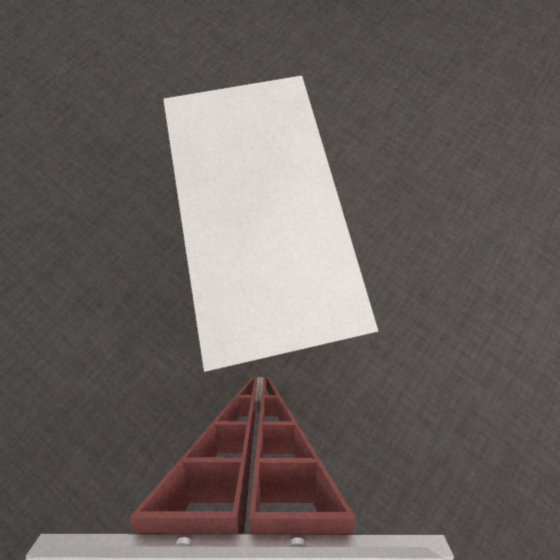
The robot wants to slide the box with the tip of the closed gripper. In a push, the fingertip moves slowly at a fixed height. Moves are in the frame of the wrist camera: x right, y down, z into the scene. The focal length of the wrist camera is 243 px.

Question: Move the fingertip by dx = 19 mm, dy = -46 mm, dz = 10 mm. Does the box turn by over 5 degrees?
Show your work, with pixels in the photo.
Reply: The push goes from (260, 382) to (289, 307).
In the photo, it goes mostly up.
The center of mass is at (263, 229). Projected to the push's height, it's at (265, 242).
The push's line passes right of the center of mass.
Pushing up, right of the center of mass, turns it counterclockwise.
Answer: Yes.

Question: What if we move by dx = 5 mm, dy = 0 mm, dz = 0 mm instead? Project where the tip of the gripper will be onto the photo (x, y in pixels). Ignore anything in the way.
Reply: (267, 382)

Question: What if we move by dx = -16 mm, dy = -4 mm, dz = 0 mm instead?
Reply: (235, 376)
